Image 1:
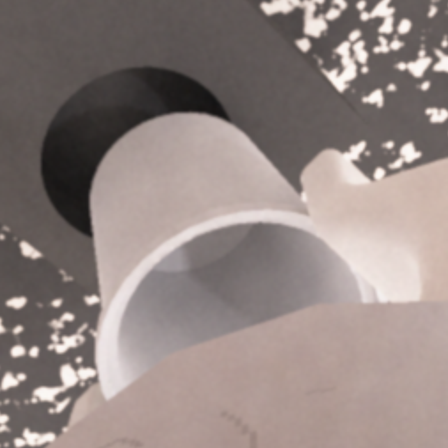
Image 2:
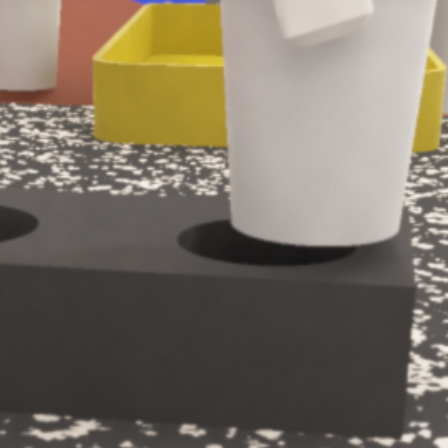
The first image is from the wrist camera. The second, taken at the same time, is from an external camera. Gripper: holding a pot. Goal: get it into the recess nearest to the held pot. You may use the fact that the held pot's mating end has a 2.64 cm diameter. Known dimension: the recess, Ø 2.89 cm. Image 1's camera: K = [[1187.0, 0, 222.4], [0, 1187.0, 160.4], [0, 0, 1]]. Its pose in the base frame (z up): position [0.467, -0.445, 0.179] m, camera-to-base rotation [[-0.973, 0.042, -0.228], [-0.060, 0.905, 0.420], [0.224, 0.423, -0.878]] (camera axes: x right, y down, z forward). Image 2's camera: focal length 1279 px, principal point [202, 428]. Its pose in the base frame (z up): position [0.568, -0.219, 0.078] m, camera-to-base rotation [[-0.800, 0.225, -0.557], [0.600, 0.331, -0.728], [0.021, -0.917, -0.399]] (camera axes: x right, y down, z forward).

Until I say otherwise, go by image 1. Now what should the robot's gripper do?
Move the pot 3.4 mm left and 6.6 mm closer to the camera. Then slide it straight in.
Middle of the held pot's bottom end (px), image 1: [180, 196]
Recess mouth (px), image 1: [139, 159]
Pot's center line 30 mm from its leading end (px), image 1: [228, 302]
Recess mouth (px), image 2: [267, 240]
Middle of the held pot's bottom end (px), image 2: [314, 224]
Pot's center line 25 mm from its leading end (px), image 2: [323, 61]
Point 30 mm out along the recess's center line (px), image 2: [275, 46]
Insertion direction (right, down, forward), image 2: [-0.02, 0.92, 0.40]
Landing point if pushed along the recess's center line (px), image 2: [313, 242]
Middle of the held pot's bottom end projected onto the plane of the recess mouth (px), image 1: [176, 187]
